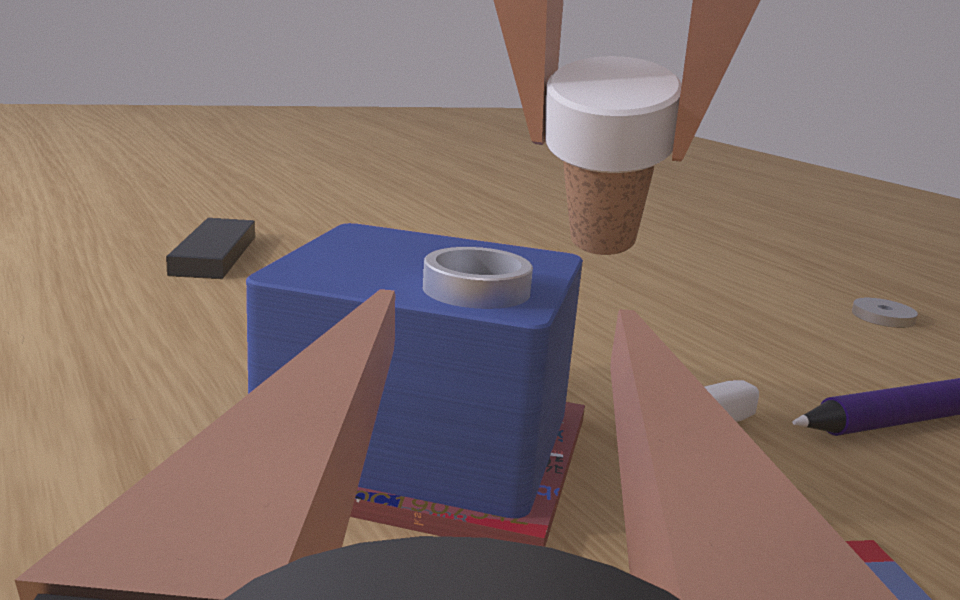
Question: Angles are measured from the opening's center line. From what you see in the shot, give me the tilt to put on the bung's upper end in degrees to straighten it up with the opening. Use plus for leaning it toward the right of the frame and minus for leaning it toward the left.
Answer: 4°

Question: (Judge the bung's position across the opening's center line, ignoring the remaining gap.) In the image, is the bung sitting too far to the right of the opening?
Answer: Yes

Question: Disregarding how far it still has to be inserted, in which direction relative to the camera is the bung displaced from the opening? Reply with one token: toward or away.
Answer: away

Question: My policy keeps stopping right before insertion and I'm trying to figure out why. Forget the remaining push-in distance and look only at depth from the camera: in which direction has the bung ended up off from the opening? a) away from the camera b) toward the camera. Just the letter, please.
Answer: a

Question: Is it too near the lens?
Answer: No

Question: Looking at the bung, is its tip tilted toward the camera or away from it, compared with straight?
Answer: away
